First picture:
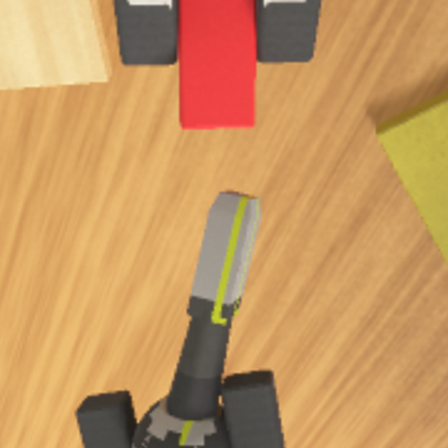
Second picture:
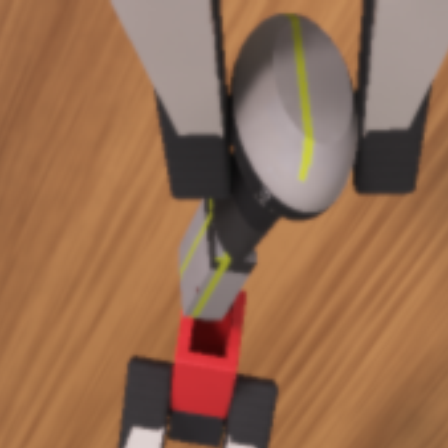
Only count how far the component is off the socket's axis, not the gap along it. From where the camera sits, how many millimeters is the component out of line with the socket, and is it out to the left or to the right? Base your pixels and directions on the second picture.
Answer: 4 mm, to the left
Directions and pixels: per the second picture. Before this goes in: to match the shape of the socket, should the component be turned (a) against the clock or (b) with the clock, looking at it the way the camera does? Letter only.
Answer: b
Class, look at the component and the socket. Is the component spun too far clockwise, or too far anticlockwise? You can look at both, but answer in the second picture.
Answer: anticlockwise
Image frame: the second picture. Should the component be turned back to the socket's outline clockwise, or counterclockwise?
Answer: clockwise
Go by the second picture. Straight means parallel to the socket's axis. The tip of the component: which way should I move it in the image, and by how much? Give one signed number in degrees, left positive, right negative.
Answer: -13°
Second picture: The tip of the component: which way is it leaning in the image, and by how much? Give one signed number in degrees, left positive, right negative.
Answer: 13°
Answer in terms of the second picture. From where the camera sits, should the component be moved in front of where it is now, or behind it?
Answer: behind
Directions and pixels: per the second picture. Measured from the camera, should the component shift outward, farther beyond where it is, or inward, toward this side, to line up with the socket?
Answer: Outward
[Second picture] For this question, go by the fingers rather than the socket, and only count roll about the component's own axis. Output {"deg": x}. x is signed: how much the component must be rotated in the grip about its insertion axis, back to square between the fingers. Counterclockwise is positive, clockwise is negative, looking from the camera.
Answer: {"deg": -5}
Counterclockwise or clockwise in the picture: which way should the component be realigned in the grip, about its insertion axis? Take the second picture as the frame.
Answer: clockwise
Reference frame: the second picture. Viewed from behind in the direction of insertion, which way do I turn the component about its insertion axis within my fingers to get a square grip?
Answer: Clockwise
